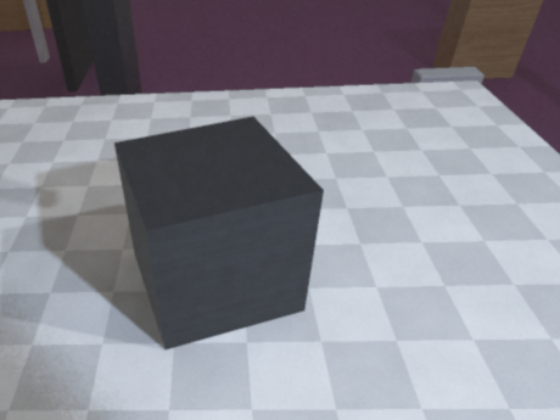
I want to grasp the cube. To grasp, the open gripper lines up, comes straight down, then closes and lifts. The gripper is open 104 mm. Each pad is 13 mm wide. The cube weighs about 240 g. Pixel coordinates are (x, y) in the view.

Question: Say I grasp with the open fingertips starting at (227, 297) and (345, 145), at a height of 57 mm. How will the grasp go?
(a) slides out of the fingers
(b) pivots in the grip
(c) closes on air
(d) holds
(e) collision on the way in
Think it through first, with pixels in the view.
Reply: Way in: clear.
The fingers overlap it by 7 mm from their tips.
They meet a corner or a slope.
That's too steep for friction to hold.
Answer: a
